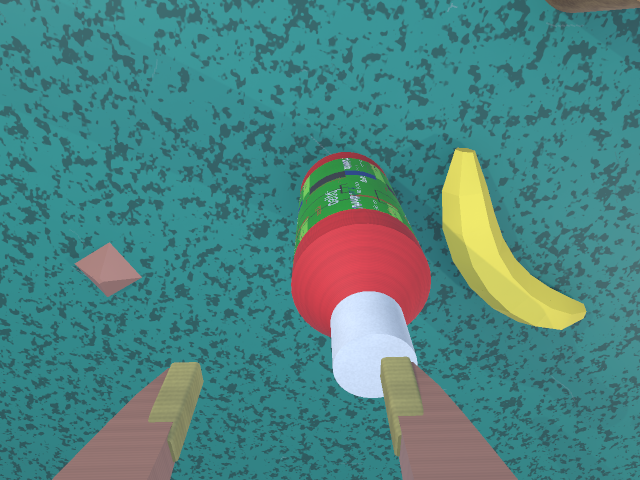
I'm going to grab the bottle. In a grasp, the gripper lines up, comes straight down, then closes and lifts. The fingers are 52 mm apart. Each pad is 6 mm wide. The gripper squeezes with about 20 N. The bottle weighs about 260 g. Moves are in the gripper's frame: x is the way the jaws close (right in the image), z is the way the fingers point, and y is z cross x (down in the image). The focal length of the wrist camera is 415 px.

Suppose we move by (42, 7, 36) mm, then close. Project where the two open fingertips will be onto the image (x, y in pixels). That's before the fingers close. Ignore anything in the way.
(339, 313) and (477, 309)

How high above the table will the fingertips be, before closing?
138 mm

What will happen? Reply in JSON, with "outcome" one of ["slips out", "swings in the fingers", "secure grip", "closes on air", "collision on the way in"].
{"outcome": "collision on the way in"}

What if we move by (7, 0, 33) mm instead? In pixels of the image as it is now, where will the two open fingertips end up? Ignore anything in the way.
(245, 305) and (388, 301)

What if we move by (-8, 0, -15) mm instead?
(157, 416) and (358, 411)

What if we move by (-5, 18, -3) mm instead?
(190, 424) and (361, 420)

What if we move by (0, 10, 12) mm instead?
(215, 368) and (374, 364)

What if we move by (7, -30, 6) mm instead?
(215, 272) and (406, 267)

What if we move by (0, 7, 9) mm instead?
(212, 369) and (375, 365)

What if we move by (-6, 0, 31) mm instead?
(207, 310) and (352, 306)

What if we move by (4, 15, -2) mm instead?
(220, 415) and (392, 410)
